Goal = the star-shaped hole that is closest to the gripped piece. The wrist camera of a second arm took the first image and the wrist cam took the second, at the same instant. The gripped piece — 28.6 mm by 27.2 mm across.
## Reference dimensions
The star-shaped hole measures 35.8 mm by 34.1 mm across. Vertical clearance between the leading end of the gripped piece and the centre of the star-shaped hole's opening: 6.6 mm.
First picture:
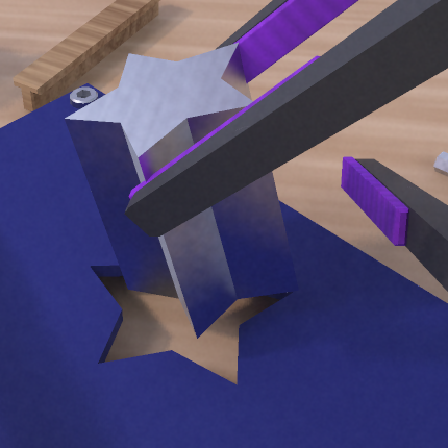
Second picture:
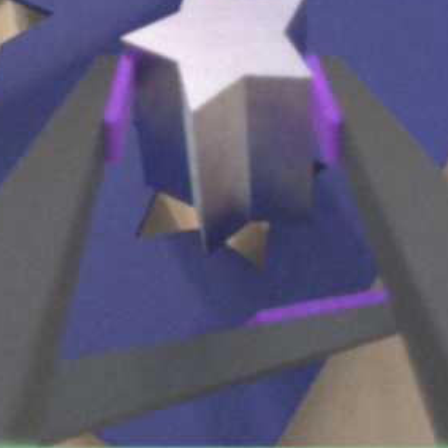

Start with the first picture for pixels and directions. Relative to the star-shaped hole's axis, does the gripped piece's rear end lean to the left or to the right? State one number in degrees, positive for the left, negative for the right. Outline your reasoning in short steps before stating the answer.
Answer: Leading end at (215, 269)
30 mm back along its center line: (173, 123)
If it were straight, that would be at (217, 122)
The difference has a component of 44.9 px to the left
At about 6.89 px/mm, that's 44.9 / 6.89 = 6.5 mm
Its rear end leans asin(6.5 / 30) = 13° that way, so its leading end points to the right
So: 13

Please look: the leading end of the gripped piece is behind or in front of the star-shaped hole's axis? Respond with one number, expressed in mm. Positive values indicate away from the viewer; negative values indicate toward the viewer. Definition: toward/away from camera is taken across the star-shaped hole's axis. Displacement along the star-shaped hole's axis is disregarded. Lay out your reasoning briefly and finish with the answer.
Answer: The first picture: leading end at (215, 269), star-shaped hole at (183, 303)
The second picture: leading end at (235, 183), star-shaped hole at (220, 172)
Let g be the gap along the axis, d the offset away from the first picture's camera, and s the offset to the right in the first picture
s ≈ 5.4 mm
In the first picture it looks 5.5 mm out along the axis: 0.68 g + 0.73 d - 0.02 s = 5.5
In the second picture it looks 2.3 mm across the axis (right is positive): 0.99 d + 0.15 s = 2.3
Solving: g = 6.6 mm, d = 1.5 mm
So: 1.5

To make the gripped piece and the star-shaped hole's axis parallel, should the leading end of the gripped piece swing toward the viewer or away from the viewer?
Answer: away

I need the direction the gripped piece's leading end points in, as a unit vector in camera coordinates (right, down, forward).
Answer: [0.27, 0.78, 0.57]

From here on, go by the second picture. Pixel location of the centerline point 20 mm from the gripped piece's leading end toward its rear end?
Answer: (230, 104)

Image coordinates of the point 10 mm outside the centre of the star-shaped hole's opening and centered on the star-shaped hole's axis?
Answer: (218, 147)

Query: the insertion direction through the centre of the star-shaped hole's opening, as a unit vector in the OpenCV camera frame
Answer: [0.05, 0.50, 0.86]

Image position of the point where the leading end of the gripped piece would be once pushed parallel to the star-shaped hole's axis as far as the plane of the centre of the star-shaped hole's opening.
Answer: (236, 199)

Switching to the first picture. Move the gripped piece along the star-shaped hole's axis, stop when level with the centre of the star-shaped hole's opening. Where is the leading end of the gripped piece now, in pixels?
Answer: (215, 297)
